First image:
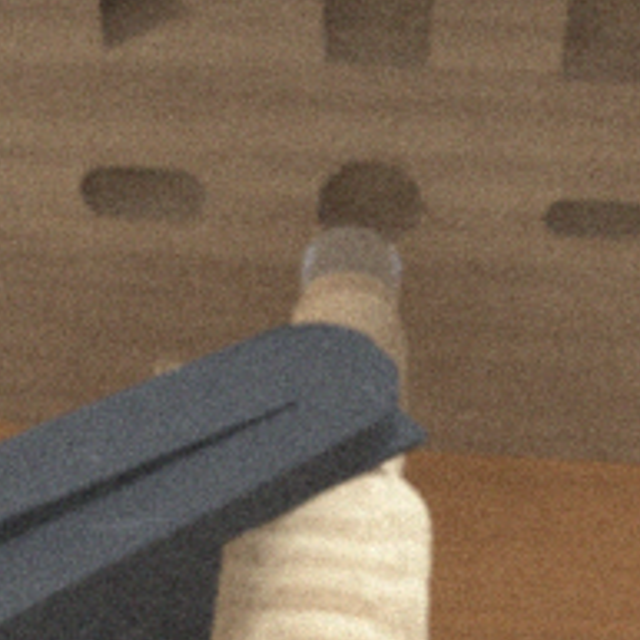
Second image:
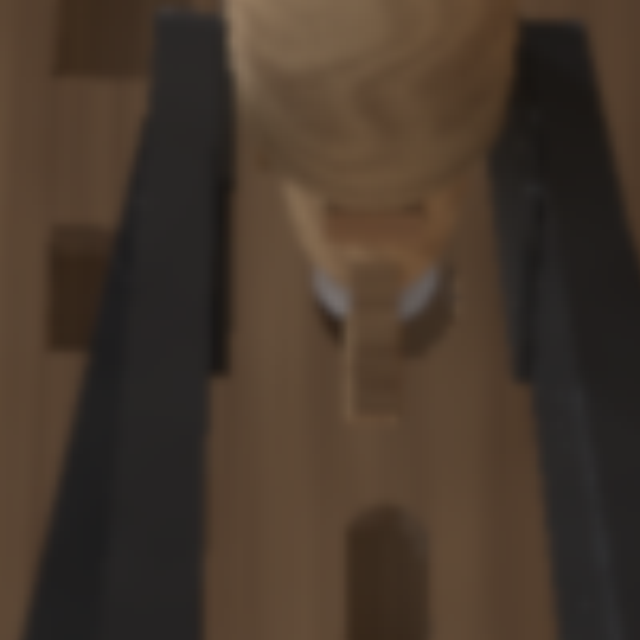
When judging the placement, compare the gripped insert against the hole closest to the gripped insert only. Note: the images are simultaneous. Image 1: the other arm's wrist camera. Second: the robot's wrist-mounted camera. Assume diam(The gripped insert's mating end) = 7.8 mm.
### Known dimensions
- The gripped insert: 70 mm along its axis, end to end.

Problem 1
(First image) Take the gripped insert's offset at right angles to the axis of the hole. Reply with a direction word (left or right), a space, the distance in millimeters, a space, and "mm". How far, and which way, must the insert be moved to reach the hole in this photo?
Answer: right 1.1 mm
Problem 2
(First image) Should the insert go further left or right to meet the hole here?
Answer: right
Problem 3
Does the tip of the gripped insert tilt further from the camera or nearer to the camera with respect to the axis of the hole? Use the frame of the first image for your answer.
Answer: Further
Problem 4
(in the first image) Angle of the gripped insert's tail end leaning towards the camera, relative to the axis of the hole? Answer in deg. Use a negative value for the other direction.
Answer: 3
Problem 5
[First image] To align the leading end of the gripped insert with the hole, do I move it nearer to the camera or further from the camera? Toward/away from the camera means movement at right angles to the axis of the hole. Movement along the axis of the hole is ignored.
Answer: Further
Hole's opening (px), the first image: (370, 206)
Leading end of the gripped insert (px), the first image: (352, 264)
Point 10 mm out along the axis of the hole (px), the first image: (364, 284)
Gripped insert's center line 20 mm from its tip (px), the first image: (338, 425)
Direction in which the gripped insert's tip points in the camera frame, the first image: [0.05, -0.78, 0.63]
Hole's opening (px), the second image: (387, 295)
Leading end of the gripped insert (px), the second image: (374, 266)
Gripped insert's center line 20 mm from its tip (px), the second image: (373, 155)
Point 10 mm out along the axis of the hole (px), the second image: (395, 246)
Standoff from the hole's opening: 9.1 mm
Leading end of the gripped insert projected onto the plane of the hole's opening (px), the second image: (368, 310)
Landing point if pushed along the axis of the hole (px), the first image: (358, 194)
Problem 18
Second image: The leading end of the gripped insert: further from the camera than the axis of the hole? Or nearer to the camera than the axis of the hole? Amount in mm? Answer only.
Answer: 1.2 mm nearer
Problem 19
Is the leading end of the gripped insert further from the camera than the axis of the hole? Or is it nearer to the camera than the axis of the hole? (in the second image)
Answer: Nearer
